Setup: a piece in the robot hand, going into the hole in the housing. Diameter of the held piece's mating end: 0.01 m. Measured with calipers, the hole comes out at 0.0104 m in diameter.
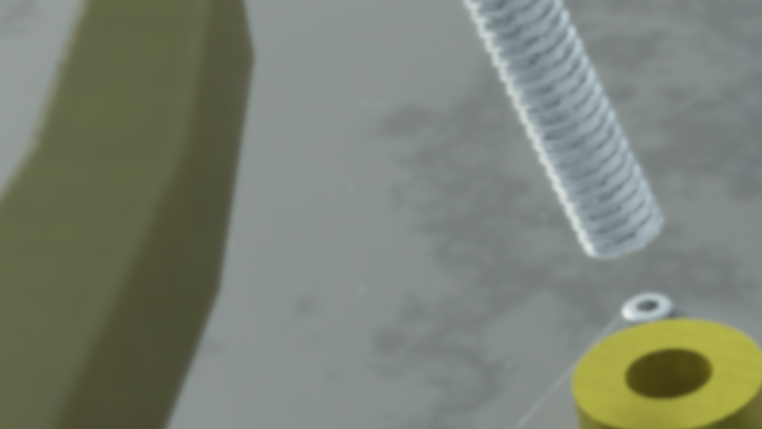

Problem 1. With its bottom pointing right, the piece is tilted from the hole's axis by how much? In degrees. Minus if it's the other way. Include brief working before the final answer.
Bottom at [625, 235]
30 mm back along its center line: [522, 20]
If it were straight, that would be at [594, 2]
The difference has a component of 73.4 px left
At about 9.05 px/mm, that's 73.4 / 9.05 = 8.1 mm
Its rear end leans asin(8.1 / 30) = 16° that way, so its bottom points right
Answer: 16
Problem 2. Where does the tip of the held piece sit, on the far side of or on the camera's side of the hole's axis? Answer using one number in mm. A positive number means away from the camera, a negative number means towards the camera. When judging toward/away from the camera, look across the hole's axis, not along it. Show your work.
Bottom at [625, 235], hole at [668, 373]
Gap along the axis ≈ 13.2 mm
Pushed straight in, it lands at [638, 329]
Its miss has a component of 47.4 px away from the camera
Scale that way ≈ 4.77 px/mm
Offset = 47.4 / 4.77 = 9.9 mm
Answer: 9.9
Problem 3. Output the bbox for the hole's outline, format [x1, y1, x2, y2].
[624, 348, 713, 399]
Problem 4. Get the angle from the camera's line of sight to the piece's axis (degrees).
61 degrees
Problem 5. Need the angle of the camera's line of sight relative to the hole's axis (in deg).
56 degrees
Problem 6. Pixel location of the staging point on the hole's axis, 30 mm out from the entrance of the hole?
[639, 146]
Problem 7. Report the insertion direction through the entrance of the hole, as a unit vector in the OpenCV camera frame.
[0.11, 0.88, 0.46]
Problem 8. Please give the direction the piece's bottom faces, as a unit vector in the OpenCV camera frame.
[0.38, 0.82, 0.43]
